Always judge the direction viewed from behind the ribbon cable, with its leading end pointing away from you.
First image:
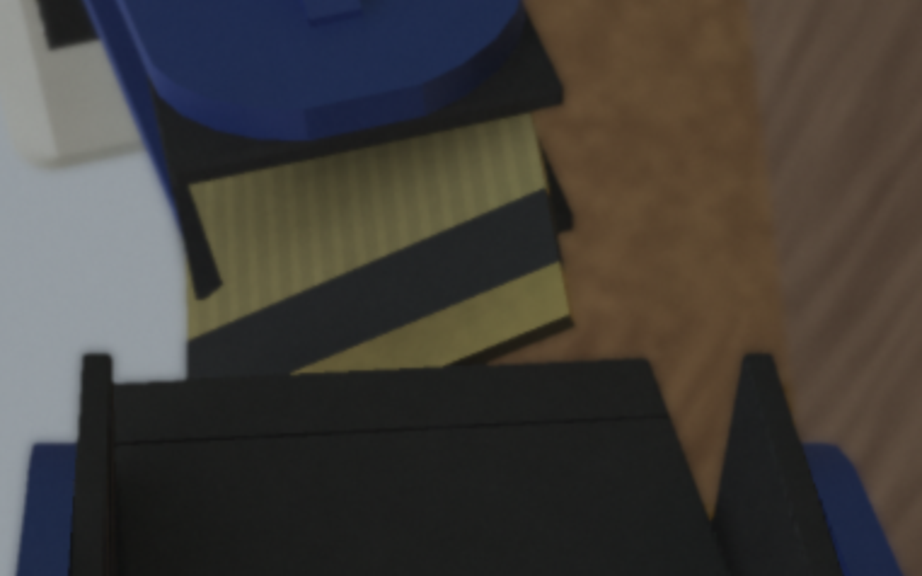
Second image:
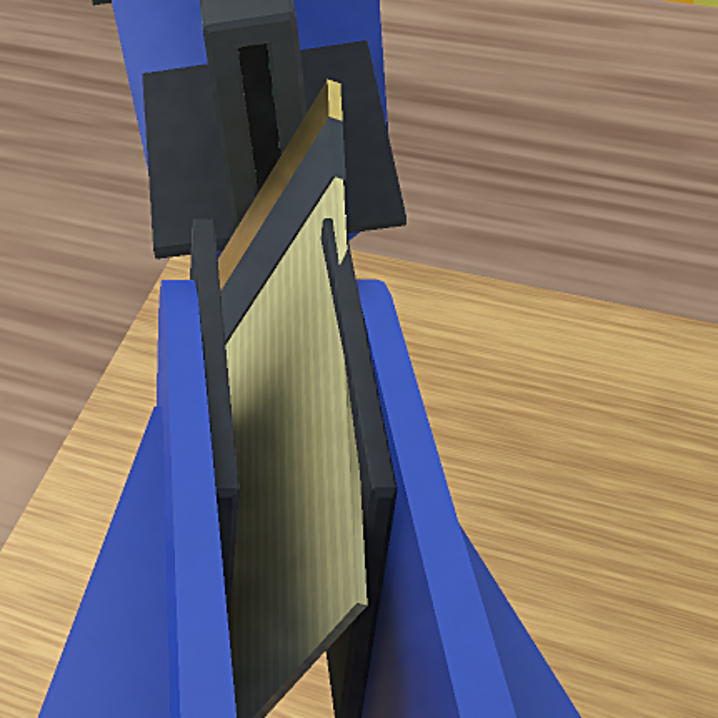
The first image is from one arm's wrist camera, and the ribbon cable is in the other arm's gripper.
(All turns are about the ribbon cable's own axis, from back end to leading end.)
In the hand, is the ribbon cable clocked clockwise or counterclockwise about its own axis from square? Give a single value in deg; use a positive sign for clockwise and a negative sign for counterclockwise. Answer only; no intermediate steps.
+20
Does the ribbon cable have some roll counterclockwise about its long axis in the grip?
no
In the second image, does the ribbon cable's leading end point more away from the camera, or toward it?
away
